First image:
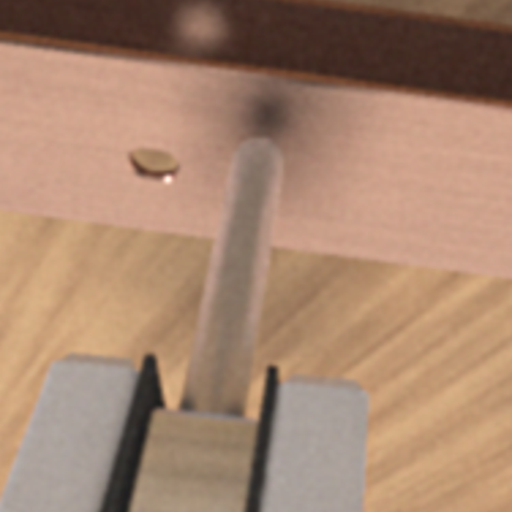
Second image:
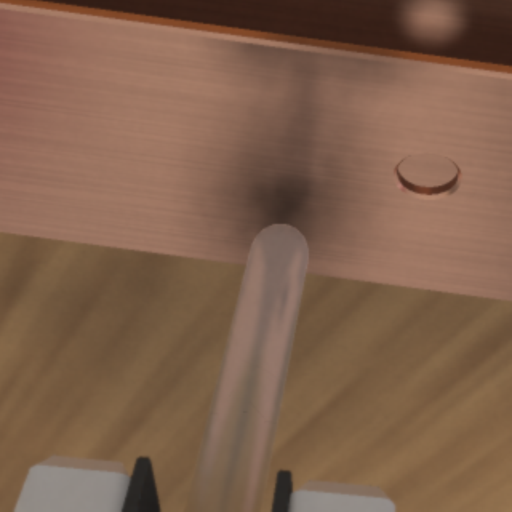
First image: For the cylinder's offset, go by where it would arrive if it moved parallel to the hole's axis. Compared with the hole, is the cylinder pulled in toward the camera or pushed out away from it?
Pulled in
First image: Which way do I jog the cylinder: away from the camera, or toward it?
away
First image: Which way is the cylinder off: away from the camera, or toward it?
toward
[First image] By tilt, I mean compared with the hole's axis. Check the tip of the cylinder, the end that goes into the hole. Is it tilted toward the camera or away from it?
Toward the camera
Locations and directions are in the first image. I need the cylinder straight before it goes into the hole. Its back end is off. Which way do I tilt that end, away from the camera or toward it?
Toward the camera.
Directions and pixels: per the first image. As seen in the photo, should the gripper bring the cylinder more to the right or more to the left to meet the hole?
It should bring it more to the left.
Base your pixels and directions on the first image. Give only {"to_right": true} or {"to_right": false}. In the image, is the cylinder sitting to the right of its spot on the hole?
{"to_right": true}
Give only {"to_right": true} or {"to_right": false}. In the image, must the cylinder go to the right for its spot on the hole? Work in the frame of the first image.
{"to_right": false}
